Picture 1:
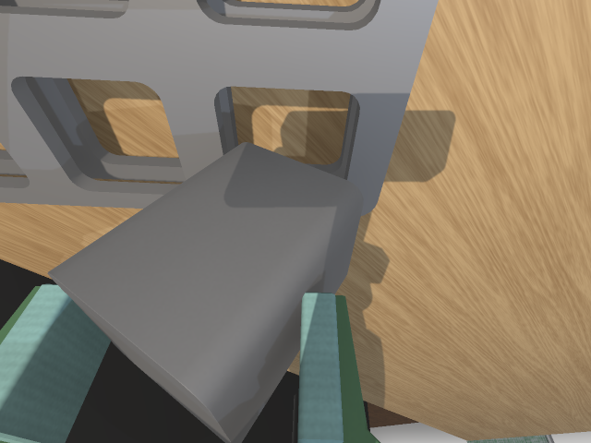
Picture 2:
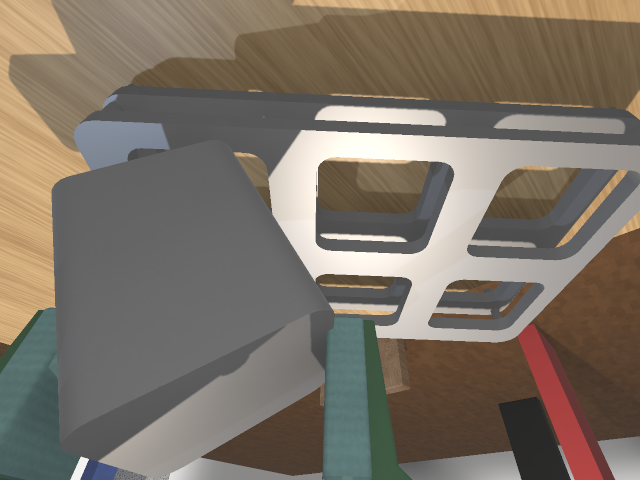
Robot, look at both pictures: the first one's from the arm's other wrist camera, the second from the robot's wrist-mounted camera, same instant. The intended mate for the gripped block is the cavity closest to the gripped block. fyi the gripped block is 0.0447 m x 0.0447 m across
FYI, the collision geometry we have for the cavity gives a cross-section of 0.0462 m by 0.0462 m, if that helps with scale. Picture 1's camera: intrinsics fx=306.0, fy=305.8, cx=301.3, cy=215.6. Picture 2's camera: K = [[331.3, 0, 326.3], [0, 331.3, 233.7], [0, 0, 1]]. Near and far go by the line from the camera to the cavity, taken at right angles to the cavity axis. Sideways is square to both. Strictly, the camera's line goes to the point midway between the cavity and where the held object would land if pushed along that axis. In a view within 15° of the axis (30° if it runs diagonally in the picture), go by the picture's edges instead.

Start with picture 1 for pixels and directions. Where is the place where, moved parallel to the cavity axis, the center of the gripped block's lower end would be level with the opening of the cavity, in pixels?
[296, 178]
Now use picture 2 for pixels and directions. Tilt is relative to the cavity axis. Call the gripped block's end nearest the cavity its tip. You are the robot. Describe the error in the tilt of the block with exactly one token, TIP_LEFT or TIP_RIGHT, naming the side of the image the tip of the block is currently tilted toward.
TIP_LEFT
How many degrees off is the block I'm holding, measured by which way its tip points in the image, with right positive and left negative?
-27°
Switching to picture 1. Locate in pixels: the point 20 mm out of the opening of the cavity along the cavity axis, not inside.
[283, 190]
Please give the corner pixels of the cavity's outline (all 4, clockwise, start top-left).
[210, 85], [363, 92], [342, 202], [230, 197]
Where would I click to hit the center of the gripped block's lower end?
[294, 215]
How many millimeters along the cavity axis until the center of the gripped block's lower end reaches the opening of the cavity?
19.6 mm
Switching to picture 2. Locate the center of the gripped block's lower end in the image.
[171, 218]
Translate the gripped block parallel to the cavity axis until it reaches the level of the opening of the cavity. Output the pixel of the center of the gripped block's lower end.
[191, 179]
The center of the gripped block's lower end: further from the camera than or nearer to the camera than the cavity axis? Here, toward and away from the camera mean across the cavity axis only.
nearer
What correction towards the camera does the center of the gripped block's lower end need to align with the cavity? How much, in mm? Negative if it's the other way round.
-8.2
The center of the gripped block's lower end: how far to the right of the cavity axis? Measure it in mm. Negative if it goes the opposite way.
-9.0
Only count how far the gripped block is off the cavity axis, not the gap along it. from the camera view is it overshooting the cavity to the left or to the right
to the left
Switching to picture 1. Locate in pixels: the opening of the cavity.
[287, 152]
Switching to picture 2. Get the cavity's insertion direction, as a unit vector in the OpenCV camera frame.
[0.02, -0.72, 0.69]
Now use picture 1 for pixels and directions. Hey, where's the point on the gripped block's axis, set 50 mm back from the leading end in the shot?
[180, 336]
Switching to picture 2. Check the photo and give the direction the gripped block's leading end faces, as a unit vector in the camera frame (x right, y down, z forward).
[-0.49, -0.66, 0.57]
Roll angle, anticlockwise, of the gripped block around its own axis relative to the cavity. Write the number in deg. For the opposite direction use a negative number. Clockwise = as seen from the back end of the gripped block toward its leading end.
+1
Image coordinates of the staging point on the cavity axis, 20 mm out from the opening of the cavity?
[193, 245]
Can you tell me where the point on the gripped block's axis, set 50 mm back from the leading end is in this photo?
[222, 363]
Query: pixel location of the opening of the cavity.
[209, 204]
